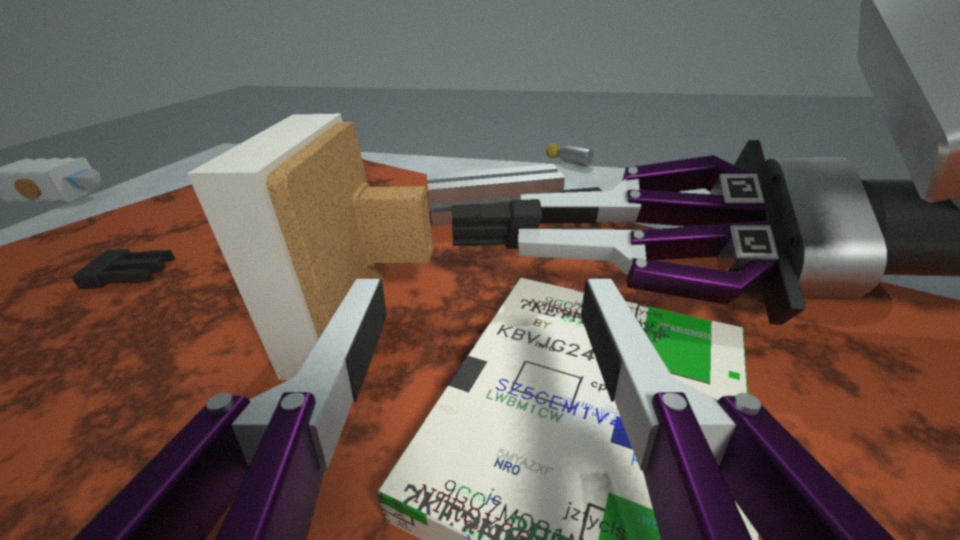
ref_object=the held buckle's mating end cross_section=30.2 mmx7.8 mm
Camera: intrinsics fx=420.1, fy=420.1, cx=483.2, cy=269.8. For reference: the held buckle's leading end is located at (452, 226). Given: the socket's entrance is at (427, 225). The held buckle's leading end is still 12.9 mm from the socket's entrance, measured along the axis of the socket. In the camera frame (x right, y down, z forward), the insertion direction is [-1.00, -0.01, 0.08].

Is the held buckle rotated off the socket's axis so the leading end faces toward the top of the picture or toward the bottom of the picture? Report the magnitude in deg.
down, 1°

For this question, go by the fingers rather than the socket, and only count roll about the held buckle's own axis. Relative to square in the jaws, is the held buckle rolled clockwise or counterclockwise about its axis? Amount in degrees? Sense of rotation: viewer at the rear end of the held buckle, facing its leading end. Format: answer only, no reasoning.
0°

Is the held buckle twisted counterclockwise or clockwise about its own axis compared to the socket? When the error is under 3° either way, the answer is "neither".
counterclockwise

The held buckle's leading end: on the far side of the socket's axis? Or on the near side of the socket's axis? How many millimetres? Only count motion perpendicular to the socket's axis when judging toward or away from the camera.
Can't tell exactly from this view: probably between 6 mm to the near side and 5 mm to the far side. A closer look or another angle would help.

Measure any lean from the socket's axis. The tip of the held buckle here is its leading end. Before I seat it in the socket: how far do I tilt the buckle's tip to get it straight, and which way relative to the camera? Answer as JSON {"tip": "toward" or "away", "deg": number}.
{"tip": "away", "deg": 8}

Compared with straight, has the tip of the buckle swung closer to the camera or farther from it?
closer

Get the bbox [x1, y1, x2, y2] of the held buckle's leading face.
[451, 204, 452, 246]

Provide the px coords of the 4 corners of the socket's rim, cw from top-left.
(425, 194), (431, 247), (429, 255), (422, 201)

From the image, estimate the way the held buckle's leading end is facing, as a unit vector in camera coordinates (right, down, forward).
[-1.00, 0.02, -0.07]

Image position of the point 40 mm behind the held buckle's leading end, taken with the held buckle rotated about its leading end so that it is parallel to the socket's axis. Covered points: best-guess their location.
(530, 226)
